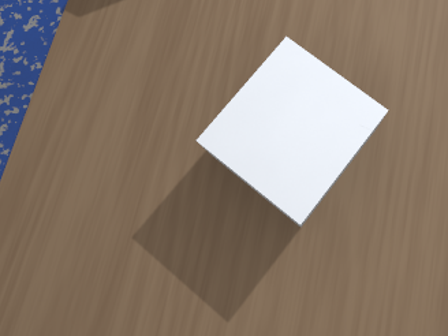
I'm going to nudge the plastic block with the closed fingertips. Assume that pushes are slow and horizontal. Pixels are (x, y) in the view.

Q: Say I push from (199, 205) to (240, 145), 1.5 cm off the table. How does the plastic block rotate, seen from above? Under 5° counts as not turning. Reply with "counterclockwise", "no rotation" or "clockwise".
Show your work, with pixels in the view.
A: In the view, it goes mostly up.
The center of mass is at (293, 134).
The push's line passes left of the center of mass.
Pushing up, left of the center of mass, turns it clockwise.
Answer: clockwise
